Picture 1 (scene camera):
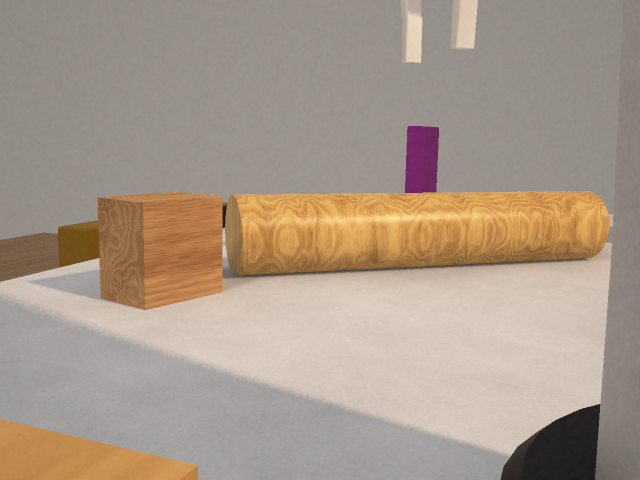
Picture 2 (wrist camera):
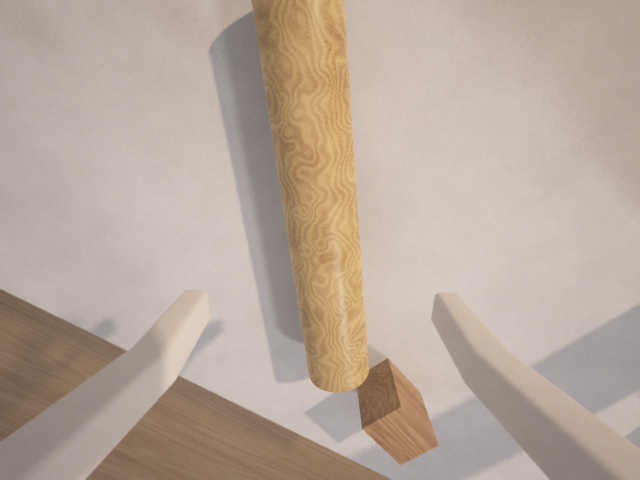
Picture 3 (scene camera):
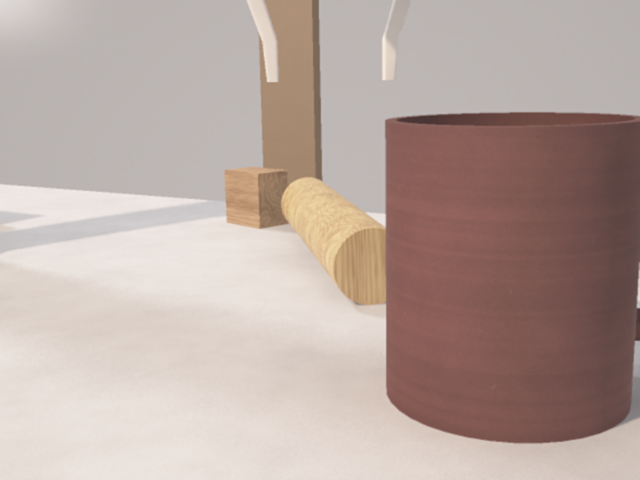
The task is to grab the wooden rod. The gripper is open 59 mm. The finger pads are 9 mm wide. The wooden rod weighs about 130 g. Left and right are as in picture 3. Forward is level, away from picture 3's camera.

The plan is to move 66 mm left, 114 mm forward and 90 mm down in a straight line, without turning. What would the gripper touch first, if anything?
The wooden rod
